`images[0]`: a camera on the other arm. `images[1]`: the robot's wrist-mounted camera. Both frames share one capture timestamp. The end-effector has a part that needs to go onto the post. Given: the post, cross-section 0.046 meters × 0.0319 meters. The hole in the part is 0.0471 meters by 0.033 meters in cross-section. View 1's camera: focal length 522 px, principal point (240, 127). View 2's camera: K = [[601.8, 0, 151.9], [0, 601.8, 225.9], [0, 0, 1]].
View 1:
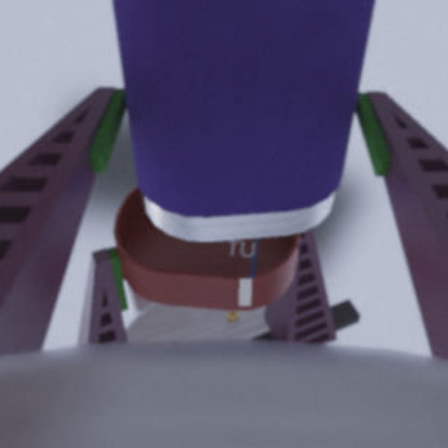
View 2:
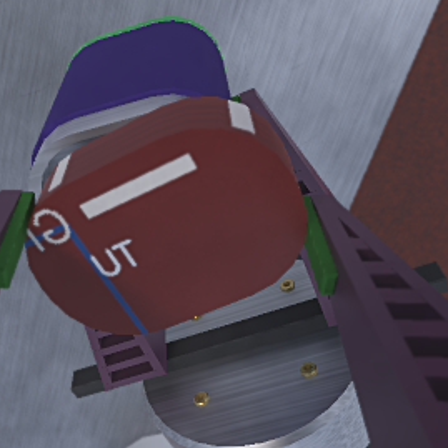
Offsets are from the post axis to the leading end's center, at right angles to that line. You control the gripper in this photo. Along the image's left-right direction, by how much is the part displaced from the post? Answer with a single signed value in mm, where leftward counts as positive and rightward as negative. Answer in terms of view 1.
+8 mm

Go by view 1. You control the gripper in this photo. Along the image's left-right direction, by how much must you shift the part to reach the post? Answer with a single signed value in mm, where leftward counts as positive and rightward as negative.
-8 mm

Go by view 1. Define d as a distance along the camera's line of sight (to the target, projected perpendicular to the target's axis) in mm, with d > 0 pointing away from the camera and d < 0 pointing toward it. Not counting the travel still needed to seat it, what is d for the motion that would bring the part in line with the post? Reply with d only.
-2

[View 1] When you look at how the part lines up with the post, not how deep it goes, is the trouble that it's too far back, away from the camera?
Yes
